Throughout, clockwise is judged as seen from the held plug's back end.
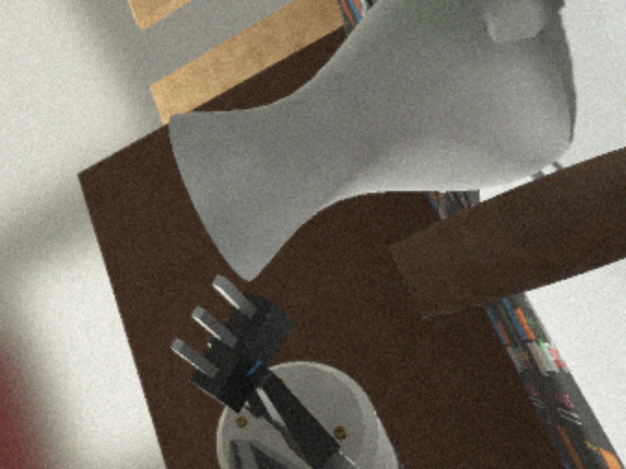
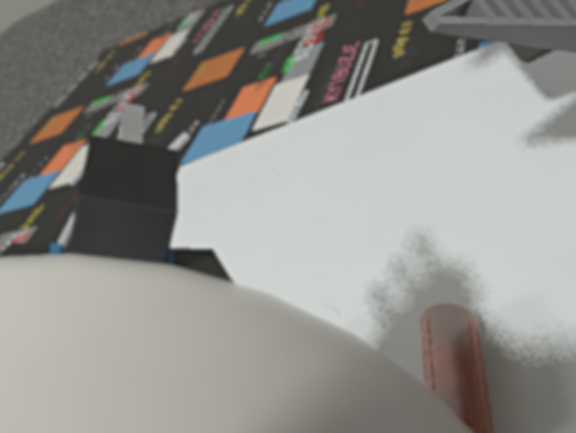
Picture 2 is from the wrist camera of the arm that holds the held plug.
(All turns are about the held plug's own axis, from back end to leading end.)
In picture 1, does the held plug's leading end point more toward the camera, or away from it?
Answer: Toward
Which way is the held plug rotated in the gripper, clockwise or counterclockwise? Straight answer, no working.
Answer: Clockwise
